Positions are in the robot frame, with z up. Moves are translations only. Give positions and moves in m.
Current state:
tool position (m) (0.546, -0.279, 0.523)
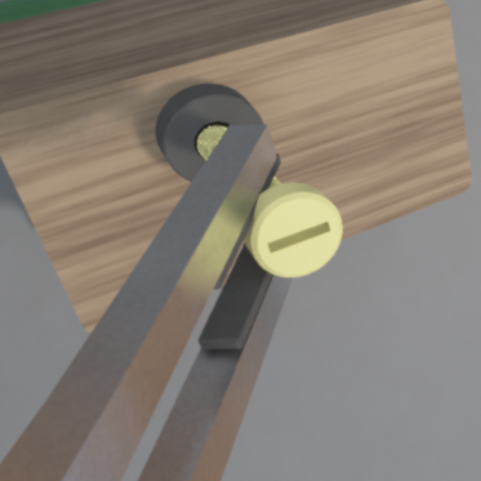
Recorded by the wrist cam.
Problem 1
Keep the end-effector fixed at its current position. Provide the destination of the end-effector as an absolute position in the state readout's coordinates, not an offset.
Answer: (0.546, -0.279, 0.523)
